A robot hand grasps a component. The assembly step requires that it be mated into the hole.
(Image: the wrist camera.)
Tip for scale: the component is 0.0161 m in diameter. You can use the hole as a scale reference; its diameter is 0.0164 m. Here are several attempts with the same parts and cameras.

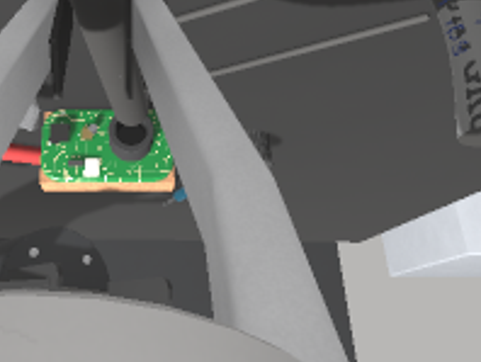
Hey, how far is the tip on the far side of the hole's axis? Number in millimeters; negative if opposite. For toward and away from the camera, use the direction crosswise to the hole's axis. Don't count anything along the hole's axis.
0

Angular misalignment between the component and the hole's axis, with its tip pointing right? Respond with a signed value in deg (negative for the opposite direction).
5.4

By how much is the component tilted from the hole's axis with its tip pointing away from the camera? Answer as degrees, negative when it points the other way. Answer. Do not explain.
3.3
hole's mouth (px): (131, 129)
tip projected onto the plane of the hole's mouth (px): (131, 129)

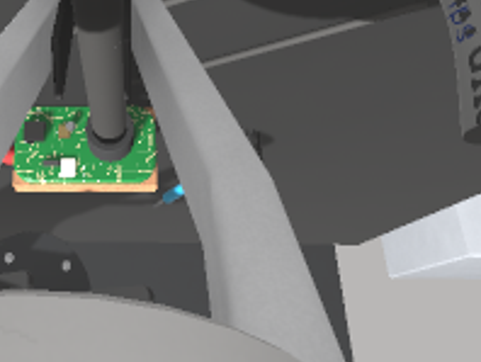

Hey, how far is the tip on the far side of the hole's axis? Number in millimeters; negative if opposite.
0

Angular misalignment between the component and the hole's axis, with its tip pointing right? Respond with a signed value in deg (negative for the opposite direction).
0.0

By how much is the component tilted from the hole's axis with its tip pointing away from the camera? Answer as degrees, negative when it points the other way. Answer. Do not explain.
0.0
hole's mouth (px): (109, 127)
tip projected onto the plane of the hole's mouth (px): (109, 127)

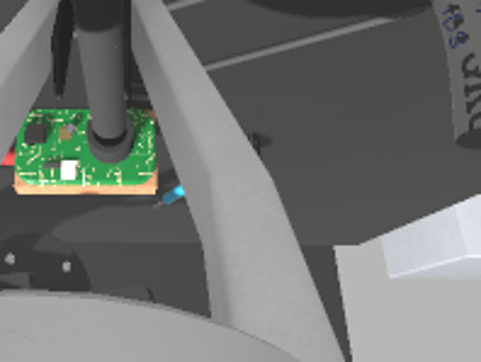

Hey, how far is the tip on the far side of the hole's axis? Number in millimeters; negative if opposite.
0

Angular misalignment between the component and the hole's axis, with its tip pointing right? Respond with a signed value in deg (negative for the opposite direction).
0.0

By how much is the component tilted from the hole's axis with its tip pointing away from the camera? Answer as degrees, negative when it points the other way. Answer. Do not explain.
0.0
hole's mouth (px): (110, 130)
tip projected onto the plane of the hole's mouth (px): (110, 130)

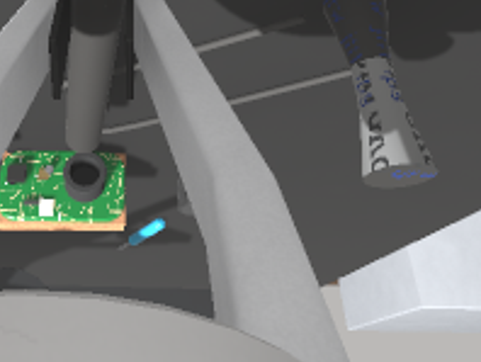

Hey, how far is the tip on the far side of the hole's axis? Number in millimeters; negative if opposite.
-4

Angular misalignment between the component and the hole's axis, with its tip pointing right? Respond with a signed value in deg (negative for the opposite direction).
-2.8

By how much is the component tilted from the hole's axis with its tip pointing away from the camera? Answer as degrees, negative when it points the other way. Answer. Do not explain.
0.5
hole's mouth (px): (84, 171)
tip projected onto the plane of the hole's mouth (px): (83, 179)

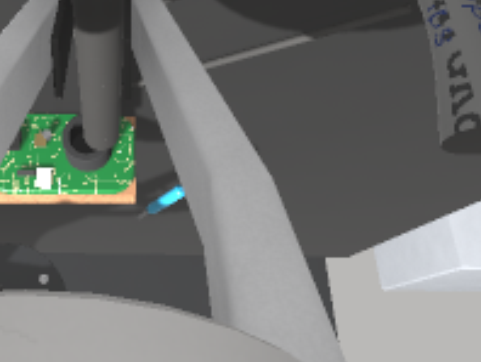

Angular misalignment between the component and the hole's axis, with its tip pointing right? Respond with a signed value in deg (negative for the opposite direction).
-1.6

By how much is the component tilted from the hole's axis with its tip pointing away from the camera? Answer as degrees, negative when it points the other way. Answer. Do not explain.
-2.0
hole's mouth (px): (86, 136)
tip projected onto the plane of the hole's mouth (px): (101, 135)

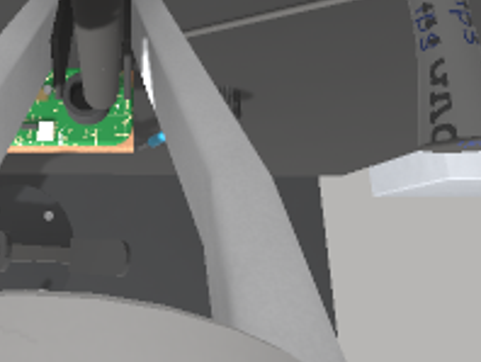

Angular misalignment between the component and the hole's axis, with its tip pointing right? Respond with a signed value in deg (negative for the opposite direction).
-2.0

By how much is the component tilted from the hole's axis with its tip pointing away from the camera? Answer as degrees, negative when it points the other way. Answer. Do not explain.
0.6
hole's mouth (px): (86, 93)
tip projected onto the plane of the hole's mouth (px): (101, 93)

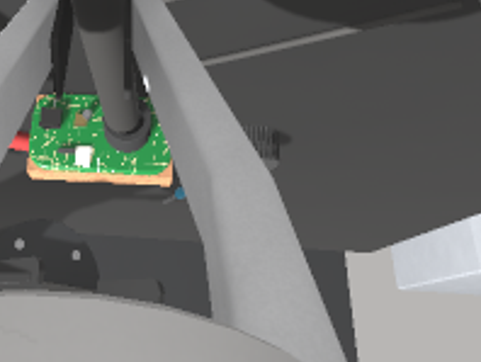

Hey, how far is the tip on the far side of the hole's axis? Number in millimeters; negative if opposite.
0

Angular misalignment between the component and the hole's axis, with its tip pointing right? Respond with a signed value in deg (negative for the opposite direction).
3.2

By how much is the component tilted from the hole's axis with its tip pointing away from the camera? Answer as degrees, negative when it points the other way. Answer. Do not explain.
1.4
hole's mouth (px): (127, 117)
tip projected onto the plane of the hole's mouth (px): (122, 117)

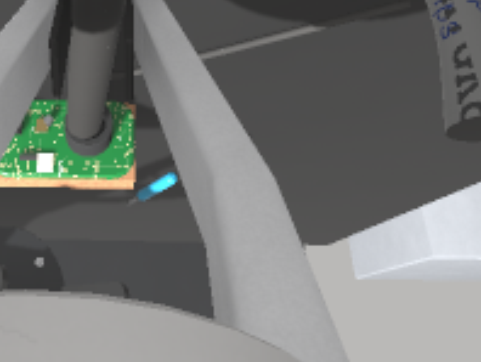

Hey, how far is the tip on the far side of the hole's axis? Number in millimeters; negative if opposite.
-1

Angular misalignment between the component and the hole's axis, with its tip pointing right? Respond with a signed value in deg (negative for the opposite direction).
-3.5
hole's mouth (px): (88, 122)
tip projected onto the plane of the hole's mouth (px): (84, 124)
